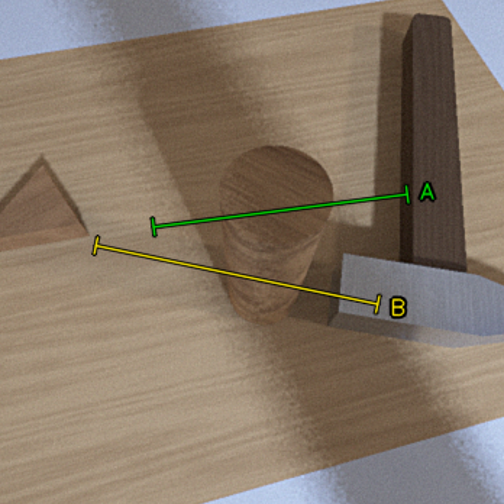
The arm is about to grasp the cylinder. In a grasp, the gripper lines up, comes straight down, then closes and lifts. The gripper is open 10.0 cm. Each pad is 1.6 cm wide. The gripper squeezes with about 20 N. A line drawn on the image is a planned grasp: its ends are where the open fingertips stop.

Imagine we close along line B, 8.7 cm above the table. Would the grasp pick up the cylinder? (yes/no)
no
